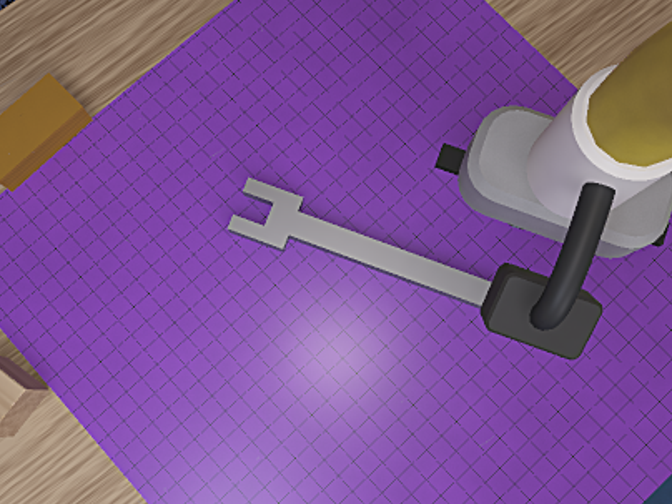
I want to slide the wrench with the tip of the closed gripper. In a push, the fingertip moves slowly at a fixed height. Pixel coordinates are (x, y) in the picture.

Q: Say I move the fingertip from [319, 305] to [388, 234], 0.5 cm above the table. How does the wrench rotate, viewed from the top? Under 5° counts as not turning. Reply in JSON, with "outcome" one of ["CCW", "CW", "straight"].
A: {"outcome": "straight"}
